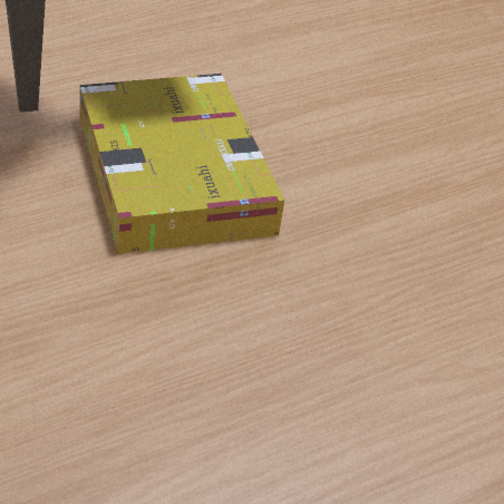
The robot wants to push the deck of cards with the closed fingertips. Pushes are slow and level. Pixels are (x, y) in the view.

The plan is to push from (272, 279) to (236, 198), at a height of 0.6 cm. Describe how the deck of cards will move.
It slides, and turns counterclockwise by about 10° (seen from above).
